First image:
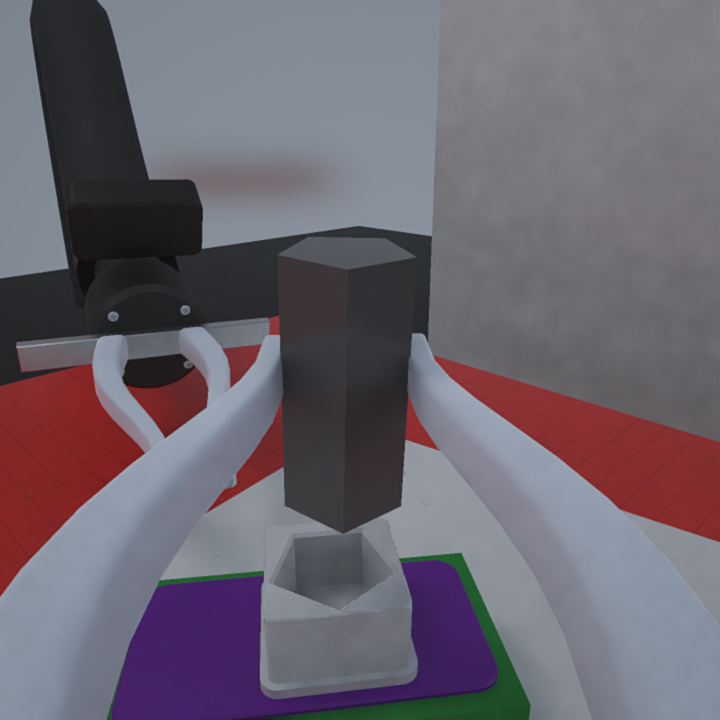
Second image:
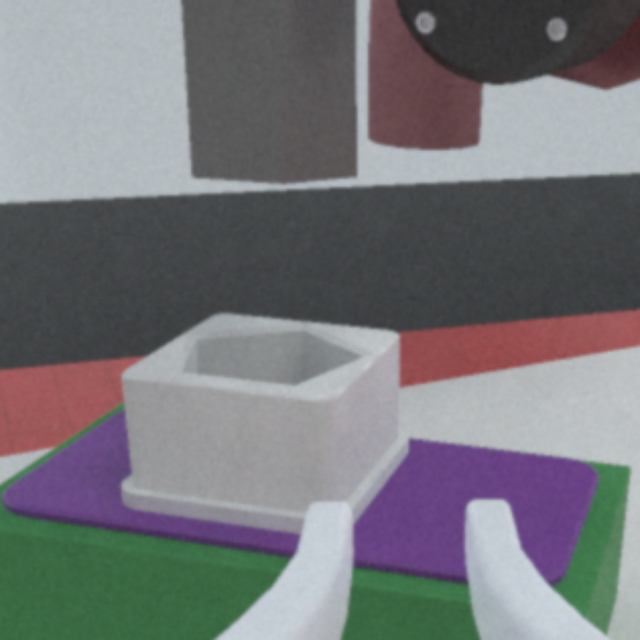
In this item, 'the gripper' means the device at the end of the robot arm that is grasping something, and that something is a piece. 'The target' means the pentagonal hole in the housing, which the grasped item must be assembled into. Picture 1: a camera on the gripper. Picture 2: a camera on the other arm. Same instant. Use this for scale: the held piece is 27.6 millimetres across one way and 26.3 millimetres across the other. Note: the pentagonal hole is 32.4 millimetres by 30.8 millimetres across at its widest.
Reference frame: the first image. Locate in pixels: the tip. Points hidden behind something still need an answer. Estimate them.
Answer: [343, 494]
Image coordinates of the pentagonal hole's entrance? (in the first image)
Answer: [332, 562]
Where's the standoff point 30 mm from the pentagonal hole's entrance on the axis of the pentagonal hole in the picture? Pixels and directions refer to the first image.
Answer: [330, 466]
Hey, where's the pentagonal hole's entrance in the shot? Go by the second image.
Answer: [268, 351]
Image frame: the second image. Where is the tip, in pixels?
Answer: [272, 174]
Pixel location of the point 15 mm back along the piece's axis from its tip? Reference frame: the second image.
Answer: [269, 79]
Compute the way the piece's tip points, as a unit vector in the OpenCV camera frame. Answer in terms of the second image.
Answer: [-0.02, 0.92, 0.40]
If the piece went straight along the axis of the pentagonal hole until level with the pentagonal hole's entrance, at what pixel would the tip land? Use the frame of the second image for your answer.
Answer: [278, 334]
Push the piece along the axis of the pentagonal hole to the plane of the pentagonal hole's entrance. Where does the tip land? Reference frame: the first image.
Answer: [344, 587]
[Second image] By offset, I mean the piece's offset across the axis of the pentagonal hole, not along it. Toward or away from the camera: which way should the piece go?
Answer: Toward the camera
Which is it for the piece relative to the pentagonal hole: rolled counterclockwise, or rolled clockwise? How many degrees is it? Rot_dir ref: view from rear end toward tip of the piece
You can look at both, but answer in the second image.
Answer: clockwise, 6°
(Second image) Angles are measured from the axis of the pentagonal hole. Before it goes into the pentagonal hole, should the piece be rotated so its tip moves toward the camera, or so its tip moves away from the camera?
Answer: It should be rotated so its tip moves away from the camera.
